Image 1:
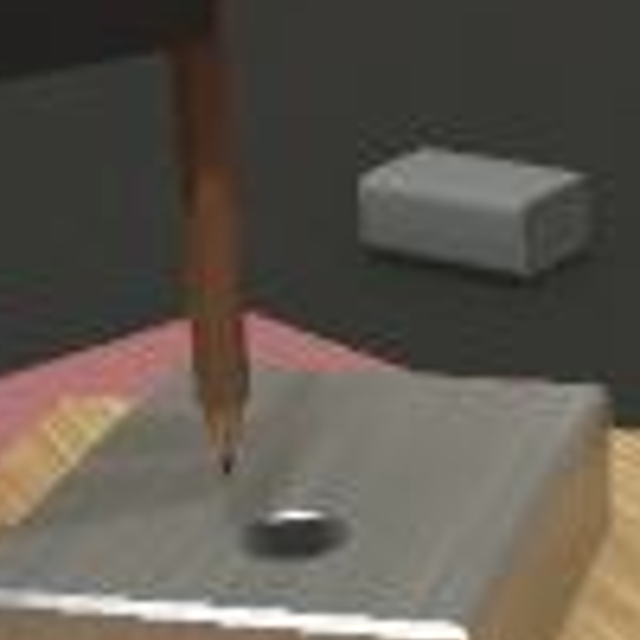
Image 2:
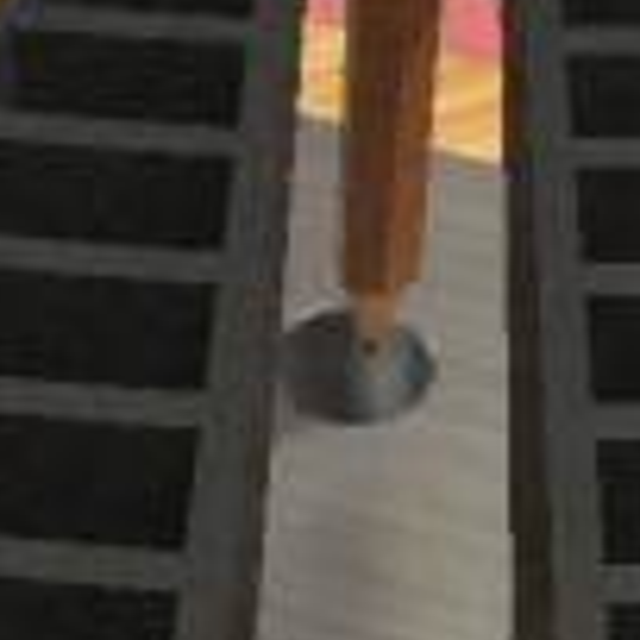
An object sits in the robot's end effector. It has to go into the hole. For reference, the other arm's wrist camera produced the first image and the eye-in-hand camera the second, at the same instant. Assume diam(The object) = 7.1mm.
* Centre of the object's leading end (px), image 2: (370, 354)
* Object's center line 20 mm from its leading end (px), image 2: (381, 187)
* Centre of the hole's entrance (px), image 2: (351, 361)
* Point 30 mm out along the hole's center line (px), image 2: (360, 127)
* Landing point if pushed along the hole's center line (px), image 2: (366, 427)
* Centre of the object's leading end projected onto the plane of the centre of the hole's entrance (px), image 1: (235, 545)
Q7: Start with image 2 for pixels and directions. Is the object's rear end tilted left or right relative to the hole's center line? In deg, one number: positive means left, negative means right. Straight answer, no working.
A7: -1
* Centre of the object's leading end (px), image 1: (227, 474)
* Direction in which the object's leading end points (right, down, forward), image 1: [-0.02, 0.89, 0.45]
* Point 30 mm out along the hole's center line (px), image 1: (273, 325)
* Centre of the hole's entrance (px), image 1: (292, 536)
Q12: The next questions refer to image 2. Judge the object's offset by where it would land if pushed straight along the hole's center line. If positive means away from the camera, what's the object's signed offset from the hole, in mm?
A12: -8 mm
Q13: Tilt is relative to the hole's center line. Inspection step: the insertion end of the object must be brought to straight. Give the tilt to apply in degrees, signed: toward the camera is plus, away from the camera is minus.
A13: -2°
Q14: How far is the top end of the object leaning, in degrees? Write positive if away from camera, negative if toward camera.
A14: +2°
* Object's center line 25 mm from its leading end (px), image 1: (216, 294)
